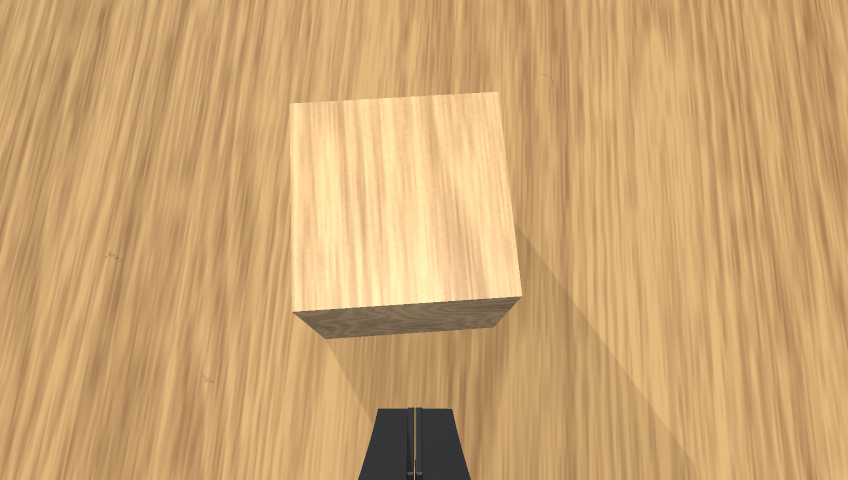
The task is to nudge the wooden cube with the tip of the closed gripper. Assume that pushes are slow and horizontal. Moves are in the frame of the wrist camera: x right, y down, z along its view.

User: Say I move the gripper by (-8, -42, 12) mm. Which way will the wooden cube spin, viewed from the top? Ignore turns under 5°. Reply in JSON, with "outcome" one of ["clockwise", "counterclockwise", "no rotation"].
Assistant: {"outcome": "clockwise"}
